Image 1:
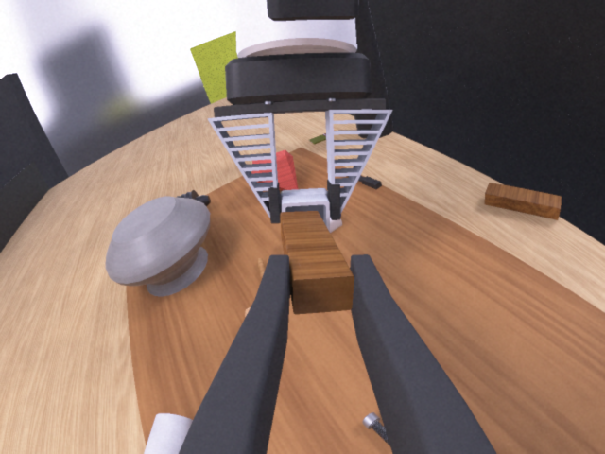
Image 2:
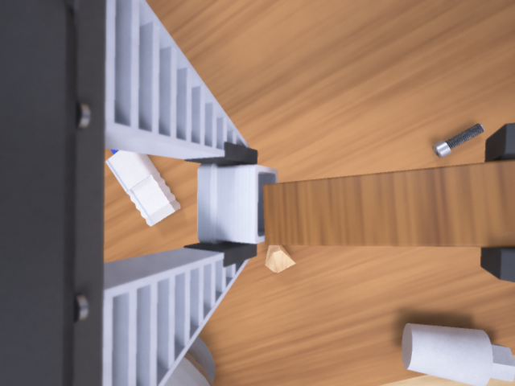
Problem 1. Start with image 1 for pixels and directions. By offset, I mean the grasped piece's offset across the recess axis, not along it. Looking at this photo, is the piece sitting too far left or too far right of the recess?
It's sitting too far left.
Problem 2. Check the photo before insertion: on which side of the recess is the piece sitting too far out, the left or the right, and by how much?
The left, 4.0 mm
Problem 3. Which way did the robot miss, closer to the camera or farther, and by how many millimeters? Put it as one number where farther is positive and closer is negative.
+1.8 mm
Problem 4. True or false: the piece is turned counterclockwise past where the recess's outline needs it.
False
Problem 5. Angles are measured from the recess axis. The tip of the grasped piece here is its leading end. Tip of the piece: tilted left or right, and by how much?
Left by 5°
